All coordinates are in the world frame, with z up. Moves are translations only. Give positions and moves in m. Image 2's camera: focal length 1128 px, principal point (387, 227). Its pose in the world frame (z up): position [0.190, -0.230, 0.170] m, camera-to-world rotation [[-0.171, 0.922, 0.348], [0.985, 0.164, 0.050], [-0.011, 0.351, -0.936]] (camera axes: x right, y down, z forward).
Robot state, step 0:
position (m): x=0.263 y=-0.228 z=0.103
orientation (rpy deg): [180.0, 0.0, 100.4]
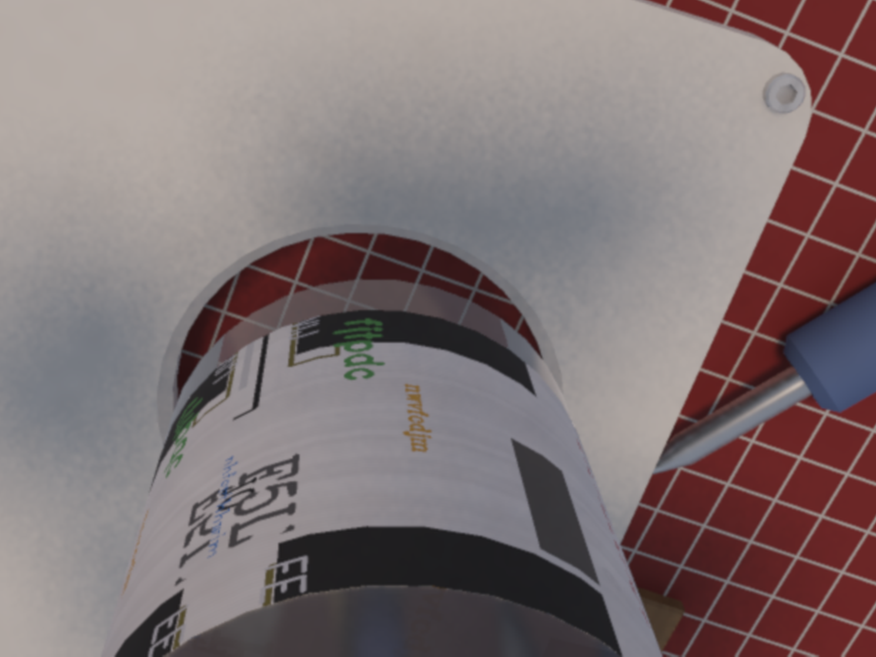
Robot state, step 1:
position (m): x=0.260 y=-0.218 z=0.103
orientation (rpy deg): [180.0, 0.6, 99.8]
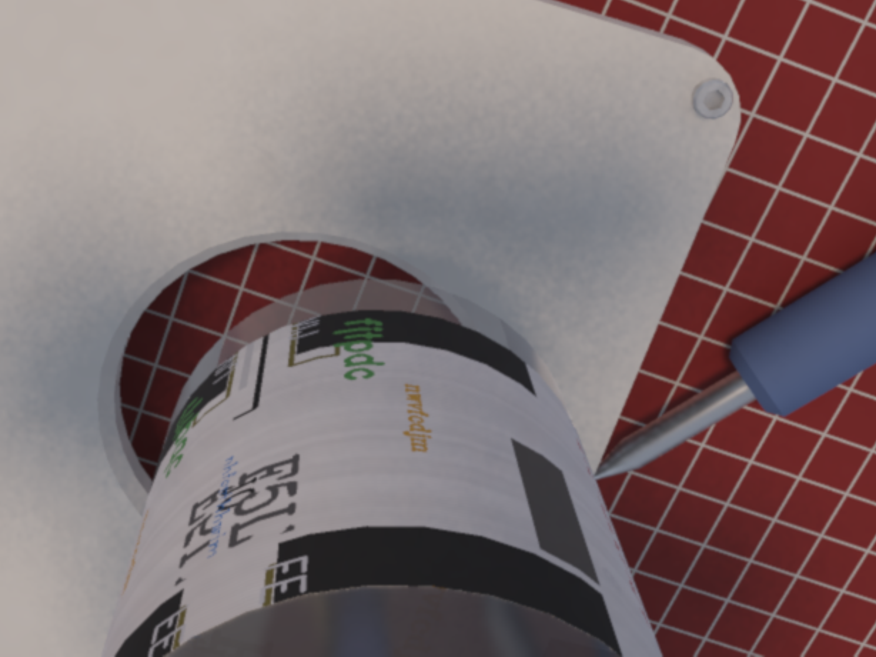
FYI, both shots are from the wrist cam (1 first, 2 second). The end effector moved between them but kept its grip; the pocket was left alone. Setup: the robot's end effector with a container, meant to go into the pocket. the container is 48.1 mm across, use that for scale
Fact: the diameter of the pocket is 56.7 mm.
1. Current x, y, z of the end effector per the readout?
x=0.260 y=-0.218 z=0.103
